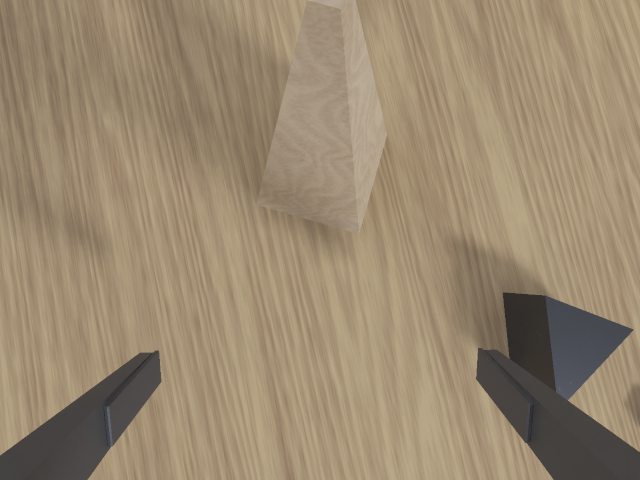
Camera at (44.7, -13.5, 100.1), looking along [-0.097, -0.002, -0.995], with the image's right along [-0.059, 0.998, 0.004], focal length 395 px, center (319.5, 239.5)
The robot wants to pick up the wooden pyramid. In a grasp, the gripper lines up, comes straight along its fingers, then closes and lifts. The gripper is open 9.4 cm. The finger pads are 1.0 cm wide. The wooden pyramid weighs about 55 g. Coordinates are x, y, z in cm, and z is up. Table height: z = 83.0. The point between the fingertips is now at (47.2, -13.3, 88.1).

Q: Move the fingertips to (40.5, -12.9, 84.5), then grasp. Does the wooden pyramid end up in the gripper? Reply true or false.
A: true
